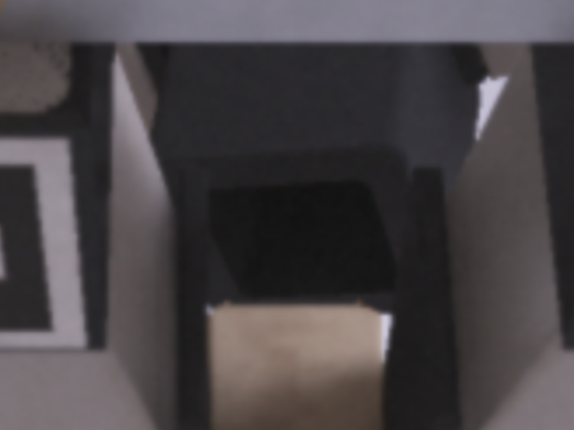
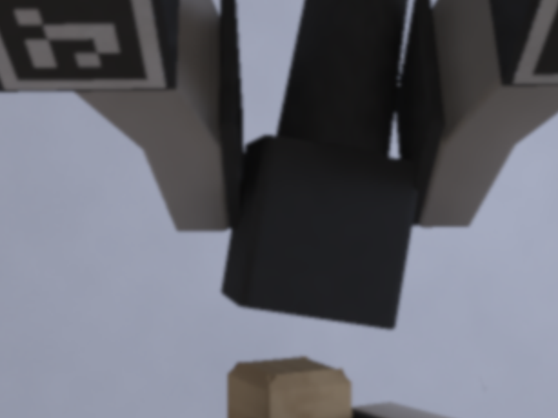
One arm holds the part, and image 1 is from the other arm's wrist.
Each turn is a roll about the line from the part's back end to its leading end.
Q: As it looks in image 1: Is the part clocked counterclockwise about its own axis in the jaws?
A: no
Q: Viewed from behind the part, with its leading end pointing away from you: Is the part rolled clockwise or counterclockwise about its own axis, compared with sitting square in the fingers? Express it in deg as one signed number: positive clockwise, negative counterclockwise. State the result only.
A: -9
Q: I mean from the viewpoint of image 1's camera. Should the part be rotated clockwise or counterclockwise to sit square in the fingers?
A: counterclockwise
